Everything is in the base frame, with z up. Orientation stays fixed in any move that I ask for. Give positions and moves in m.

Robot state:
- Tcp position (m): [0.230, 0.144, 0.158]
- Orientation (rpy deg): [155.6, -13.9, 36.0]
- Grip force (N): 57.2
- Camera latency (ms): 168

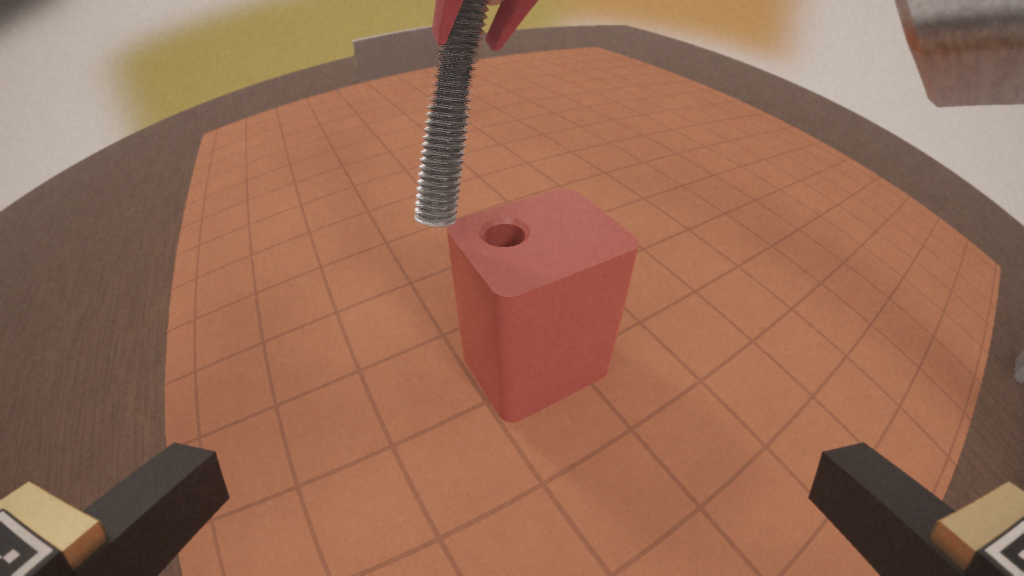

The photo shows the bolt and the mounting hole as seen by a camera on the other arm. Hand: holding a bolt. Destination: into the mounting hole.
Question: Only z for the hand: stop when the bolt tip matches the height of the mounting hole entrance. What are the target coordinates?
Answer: [0.230, 0.144, 0.146]
